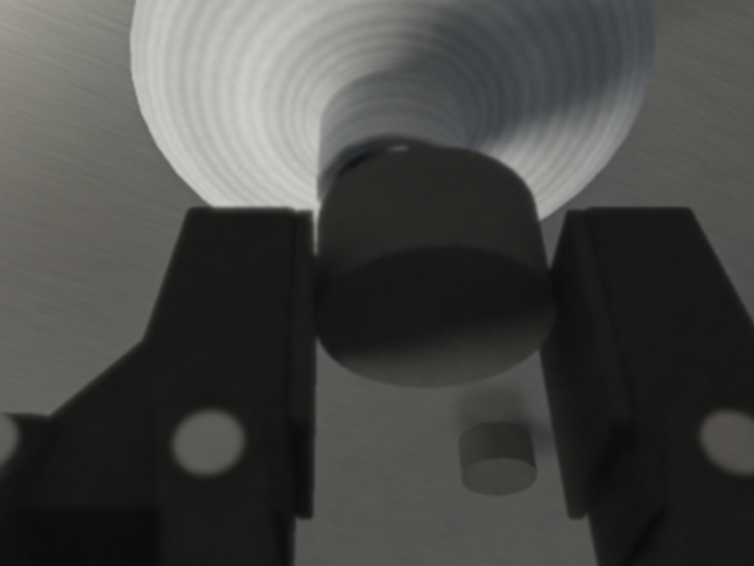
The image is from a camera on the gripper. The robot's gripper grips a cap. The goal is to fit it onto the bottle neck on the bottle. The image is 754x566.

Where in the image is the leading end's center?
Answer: [425, 225]

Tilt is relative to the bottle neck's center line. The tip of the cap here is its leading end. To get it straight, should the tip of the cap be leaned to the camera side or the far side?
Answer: Lean it 2.7° to the far side.

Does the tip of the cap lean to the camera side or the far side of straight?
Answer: It leans to the camera side, by 2.7°.

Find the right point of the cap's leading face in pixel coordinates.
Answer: [536, 217]

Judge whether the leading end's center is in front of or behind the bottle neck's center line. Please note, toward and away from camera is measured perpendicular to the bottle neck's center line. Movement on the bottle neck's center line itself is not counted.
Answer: In front

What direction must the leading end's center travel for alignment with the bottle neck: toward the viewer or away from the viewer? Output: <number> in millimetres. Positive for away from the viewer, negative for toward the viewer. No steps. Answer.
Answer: 2.1

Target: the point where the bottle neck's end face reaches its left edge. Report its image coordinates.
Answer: [316, 199]

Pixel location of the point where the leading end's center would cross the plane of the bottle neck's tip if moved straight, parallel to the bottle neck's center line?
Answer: [422, 179]

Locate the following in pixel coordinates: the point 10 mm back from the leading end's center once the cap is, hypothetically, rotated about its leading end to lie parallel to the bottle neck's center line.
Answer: [430, 300]

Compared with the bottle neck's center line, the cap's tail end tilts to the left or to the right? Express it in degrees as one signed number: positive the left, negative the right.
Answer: -0.9

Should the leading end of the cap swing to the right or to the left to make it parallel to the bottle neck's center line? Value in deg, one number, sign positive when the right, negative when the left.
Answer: 0.9

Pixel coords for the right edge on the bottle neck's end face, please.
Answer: [470, 191]

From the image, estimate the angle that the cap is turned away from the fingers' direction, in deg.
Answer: 0.0

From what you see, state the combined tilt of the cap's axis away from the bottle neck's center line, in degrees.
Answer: 2.8
